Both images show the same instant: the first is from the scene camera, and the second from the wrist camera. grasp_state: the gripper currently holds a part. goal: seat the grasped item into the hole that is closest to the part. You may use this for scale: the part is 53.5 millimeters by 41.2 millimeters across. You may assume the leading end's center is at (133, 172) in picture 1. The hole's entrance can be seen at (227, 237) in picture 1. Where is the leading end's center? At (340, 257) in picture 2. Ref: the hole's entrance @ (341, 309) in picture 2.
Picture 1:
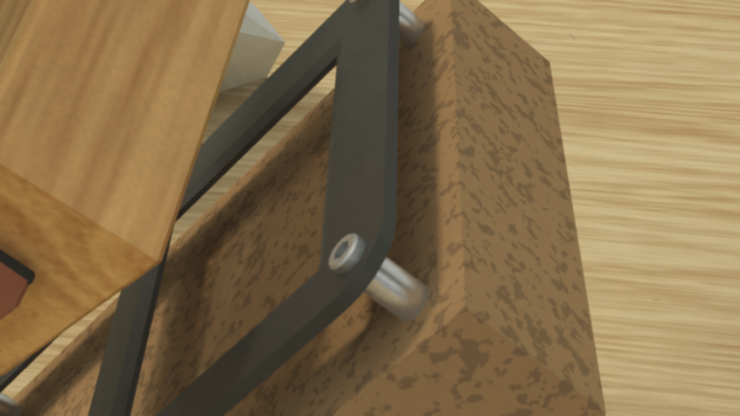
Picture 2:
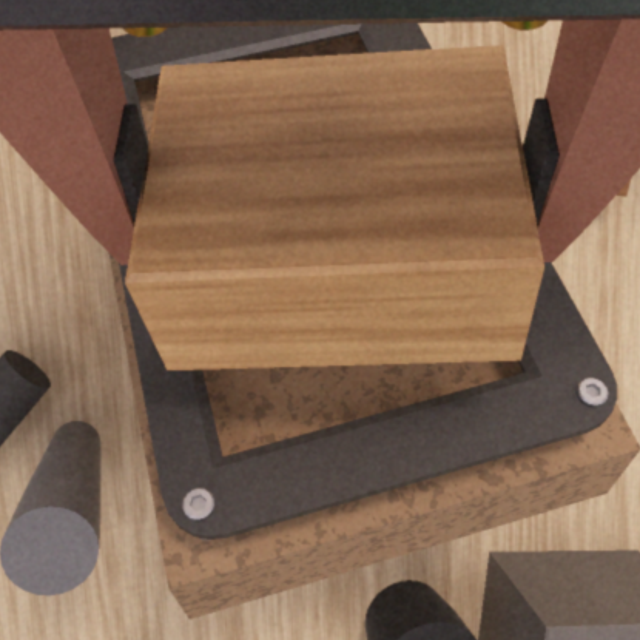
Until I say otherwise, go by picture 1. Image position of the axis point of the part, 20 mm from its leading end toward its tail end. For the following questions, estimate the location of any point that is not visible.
(10, 93)
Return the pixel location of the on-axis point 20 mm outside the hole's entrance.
(114, 157)
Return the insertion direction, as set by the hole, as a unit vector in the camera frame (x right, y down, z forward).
[0.74, 0.56, 0.37]
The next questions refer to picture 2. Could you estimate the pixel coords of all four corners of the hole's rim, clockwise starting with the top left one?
(175, 256), (439, 191), (526, 369), (222, 454)
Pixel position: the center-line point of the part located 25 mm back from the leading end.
(330, 156)
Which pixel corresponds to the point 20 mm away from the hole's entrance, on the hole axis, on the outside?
(341, 245)
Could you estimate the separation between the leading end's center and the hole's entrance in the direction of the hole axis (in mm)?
17 mm
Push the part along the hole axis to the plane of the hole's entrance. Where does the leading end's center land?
(339, 310)
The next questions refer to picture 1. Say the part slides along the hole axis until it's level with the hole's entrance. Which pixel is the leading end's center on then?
(227, 238)
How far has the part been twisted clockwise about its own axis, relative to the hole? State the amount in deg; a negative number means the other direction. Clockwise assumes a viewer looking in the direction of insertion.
17
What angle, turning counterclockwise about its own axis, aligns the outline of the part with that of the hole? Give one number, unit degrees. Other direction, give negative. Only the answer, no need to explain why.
17
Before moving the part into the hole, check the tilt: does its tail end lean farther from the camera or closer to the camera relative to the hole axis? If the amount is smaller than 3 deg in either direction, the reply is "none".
none
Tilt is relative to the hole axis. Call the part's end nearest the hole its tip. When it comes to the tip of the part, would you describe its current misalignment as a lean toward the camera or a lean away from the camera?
Away
